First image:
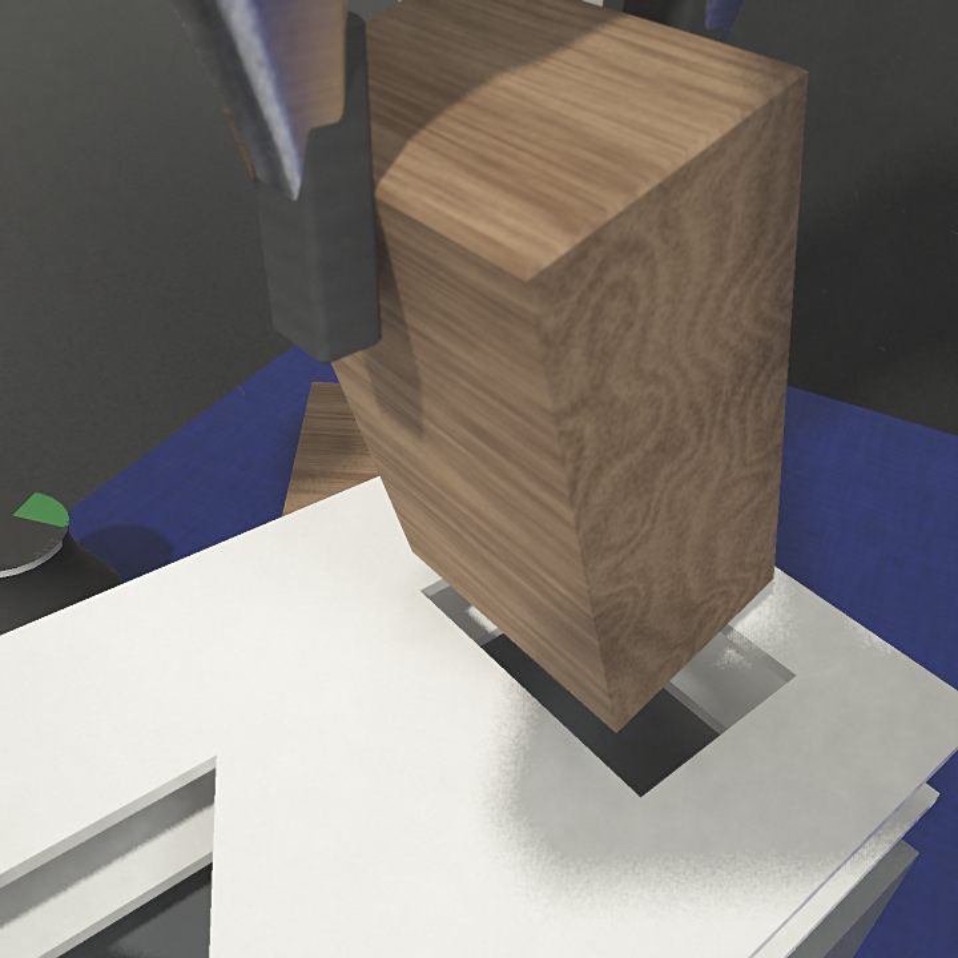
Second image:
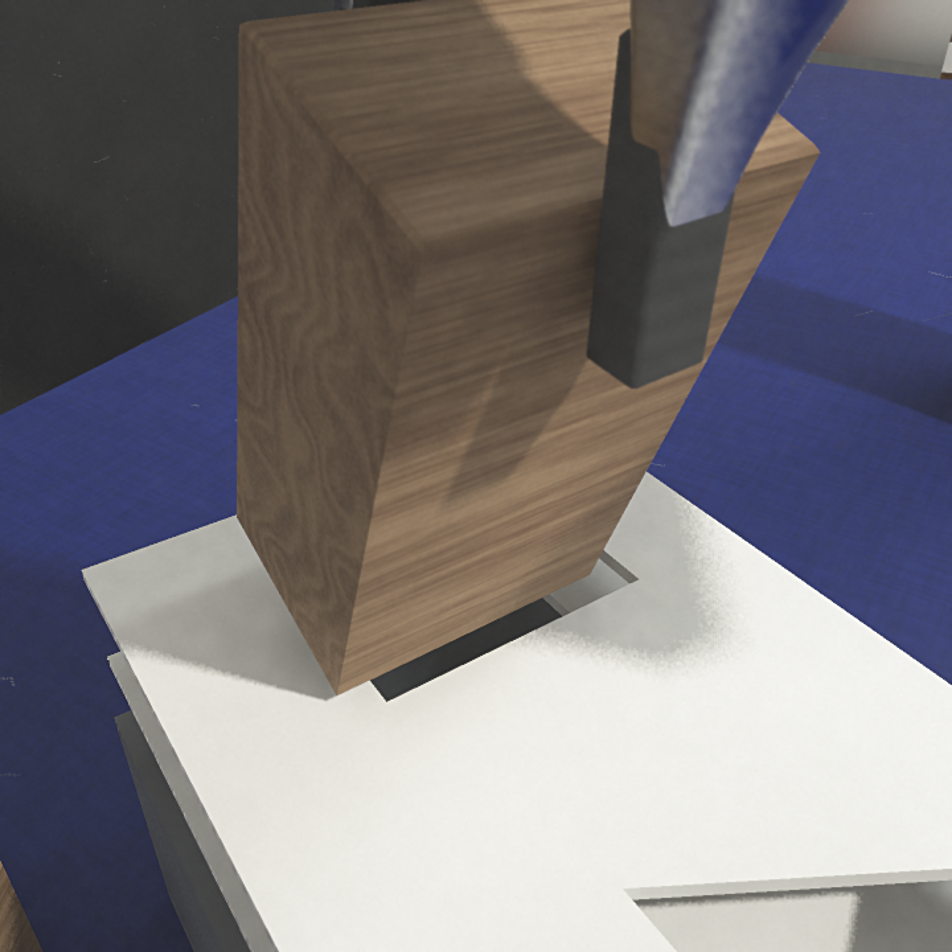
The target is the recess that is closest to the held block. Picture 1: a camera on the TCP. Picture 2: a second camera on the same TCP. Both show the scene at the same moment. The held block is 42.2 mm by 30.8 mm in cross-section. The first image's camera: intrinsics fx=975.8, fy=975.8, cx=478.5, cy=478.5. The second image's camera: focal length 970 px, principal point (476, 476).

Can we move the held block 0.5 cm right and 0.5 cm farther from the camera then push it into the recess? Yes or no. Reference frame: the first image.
No. That move goes the wrong way. Swing the held block's back end 12° right and 16° farther from the camera, pivoting on its tip. Shift the held block 0.5 cm right and 0.5 cm closer to the camera. Then slide it straight in.
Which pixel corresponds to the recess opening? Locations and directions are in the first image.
(603, 631)
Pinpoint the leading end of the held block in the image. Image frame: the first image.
(583, 566)
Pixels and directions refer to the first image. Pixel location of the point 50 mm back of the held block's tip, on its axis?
(531, 301)
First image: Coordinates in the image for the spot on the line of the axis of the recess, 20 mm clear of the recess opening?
(627, 525)
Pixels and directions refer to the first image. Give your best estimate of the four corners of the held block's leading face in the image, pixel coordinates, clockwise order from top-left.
(418, 553), (557, 438), (767, 581), (616, 729)
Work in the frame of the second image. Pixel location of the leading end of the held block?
(416, 548)
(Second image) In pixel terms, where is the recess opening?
(459, 573)
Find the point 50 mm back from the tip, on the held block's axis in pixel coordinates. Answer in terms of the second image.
(485, 293)
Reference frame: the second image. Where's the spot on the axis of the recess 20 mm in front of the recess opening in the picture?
(458, 465)
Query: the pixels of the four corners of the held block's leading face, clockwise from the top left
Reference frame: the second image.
(242, 521), (479, 434), (583, 575), (338, 692)
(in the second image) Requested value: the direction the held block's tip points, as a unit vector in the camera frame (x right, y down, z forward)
[-0.19, 0.60, 0.78]
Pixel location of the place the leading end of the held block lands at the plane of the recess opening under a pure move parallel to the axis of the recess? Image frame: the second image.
(417, 584)
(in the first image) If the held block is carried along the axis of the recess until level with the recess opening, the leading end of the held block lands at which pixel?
(576, 601)
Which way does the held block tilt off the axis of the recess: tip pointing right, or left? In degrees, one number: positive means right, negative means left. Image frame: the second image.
-10
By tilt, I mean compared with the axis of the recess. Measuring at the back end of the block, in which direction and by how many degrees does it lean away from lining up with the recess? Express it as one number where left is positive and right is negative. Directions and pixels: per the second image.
-10°
